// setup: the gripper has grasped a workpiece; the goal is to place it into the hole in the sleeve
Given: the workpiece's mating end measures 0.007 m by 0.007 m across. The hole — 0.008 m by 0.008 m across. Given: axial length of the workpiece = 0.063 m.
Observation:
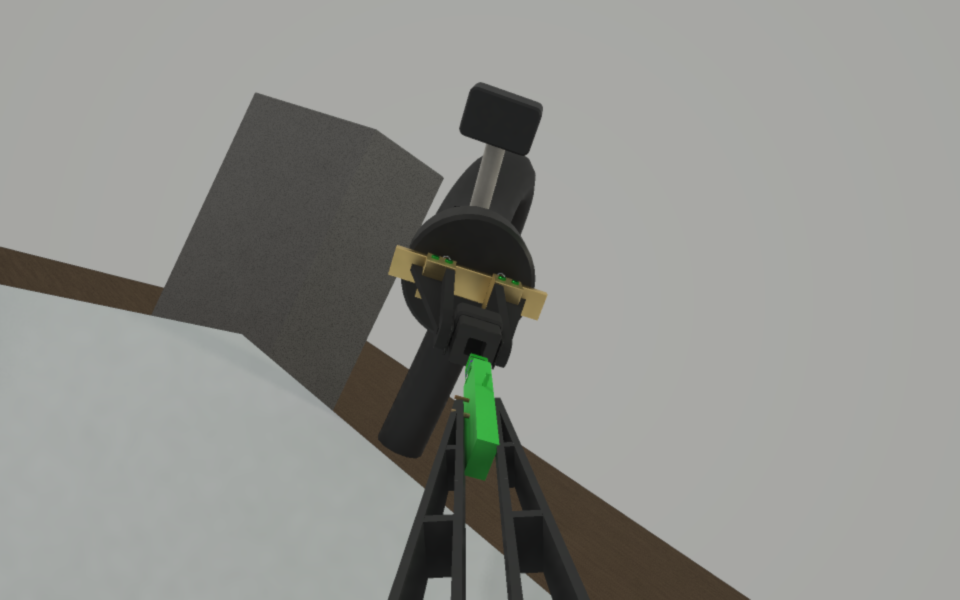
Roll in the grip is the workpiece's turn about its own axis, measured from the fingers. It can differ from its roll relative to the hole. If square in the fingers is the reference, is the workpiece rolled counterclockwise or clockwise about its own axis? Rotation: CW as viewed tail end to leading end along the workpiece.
Clockwise
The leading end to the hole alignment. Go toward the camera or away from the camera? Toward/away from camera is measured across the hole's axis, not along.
Away
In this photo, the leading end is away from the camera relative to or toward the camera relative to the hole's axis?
Toward
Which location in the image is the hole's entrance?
(474, 348)
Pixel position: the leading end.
(476, 363)
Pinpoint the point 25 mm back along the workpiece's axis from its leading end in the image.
(477, 394)
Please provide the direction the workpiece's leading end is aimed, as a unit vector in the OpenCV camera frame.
[-0.03, -0.31, 0.95]
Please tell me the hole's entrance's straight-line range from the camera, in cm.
23.1 cm
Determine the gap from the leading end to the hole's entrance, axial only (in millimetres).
19.9
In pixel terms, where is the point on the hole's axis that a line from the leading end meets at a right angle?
(476, 368)
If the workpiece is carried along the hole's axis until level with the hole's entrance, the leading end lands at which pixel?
(474, 343)
